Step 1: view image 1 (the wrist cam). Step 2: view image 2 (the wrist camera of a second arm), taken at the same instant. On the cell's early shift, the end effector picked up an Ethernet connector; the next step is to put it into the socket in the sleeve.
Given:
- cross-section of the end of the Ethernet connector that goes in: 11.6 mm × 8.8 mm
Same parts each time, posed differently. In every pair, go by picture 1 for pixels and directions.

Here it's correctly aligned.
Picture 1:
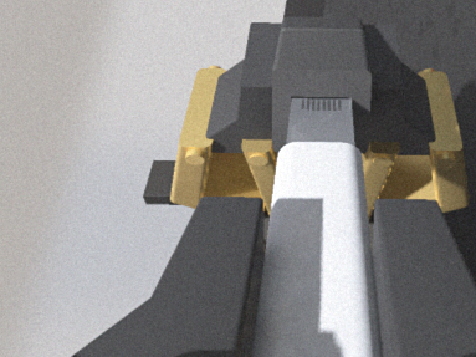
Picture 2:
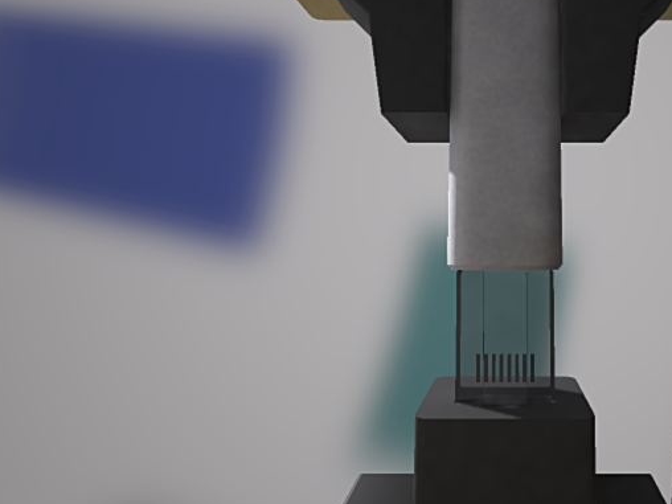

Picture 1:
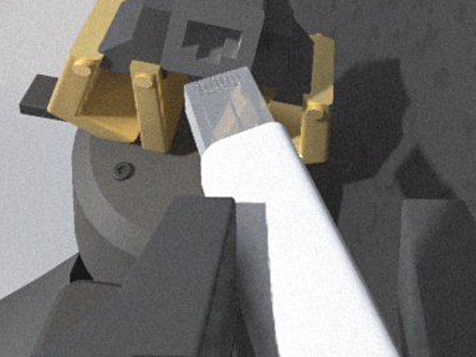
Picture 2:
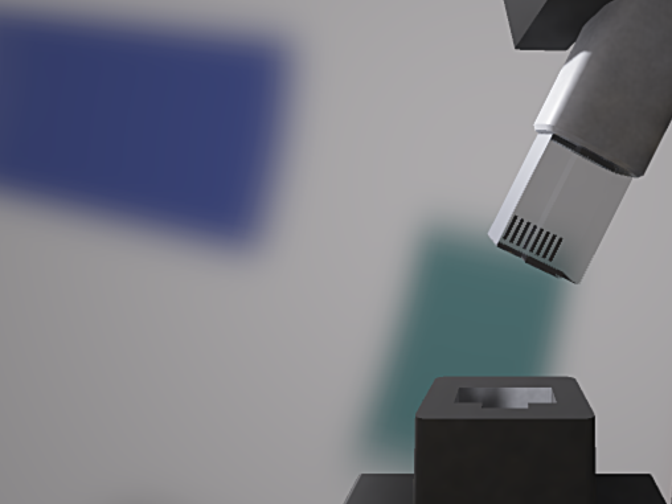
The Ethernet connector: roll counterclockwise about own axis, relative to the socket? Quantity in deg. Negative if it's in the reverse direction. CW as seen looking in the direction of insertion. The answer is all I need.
14
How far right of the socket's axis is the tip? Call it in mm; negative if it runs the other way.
3
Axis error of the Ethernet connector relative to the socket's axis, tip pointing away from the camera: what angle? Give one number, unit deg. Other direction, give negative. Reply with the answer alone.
-7
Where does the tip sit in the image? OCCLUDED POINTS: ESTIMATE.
(216, 87)
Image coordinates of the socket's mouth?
(212, 39)

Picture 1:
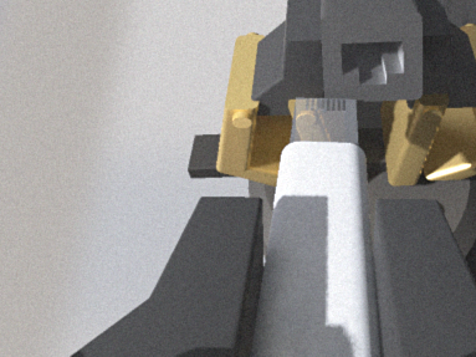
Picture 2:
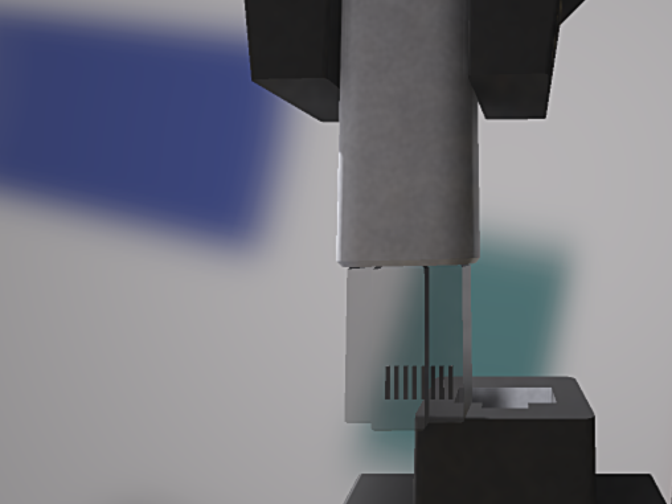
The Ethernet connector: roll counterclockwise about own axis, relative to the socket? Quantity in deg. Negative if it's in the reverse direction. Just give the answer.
-3
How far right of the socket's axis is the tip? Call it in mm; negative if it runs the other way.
-10
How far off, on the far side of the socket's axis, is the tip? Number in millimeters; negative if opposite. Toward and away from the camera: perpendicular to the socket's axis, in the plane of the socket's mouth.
10
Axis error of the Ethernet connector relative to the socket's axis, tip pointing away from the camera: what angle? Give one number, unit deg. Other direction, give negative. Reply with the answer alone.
0
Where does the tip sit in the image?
(325, 112)
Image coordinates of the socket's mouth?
(372, 58)
